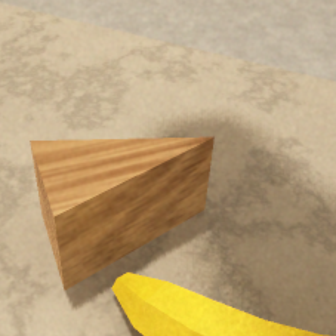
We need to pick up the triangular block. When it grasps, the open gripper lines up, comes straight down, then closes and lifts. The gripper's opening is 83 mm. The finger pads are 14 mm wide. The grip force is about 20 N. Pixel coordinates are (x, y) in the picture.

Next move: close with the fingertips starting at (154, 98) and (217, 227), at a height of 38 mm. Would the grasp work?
Yes
